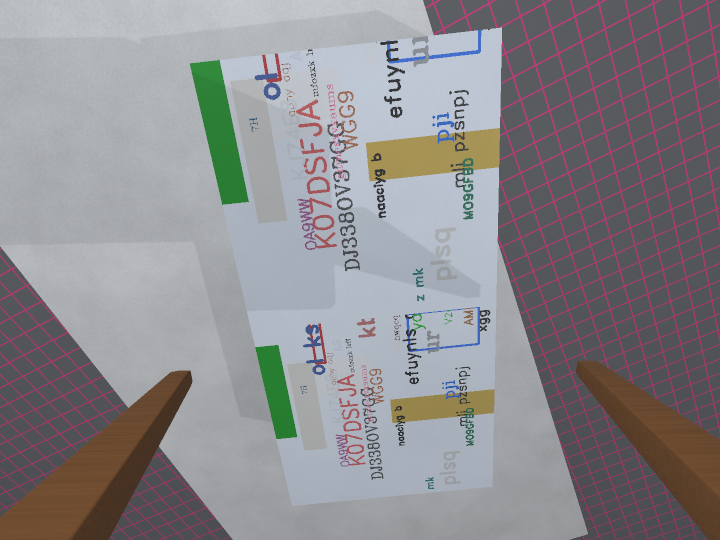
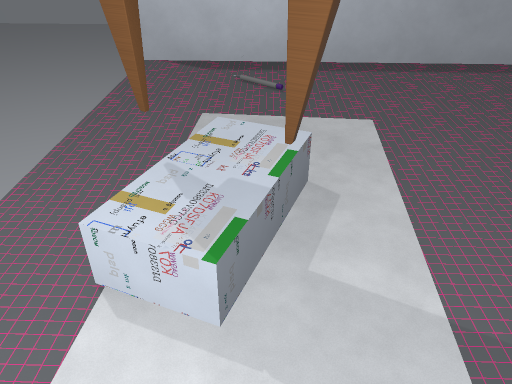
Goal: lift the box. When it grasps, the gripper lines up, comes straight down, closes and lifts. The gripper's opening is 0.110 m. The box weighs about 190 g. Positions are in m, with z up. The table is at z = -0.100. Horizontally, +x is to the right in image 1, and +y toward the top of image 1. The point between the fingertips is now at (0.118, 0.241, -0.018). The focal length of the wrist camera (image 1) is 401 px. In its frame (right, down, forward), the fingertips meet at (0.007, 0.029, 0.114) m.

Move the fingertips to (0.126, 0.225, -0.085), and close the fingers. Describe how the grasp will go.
It's held firmly, and lifts cleanly.

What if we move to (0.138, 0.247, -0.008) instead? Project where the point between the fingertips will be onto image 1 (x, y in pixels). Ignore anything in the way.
(463, 373)

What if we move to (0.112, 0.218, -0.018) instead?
(364, 435)

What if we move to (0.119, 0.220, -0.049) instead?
(378, 369)

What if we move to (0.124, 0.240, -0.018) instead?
(407, 375)
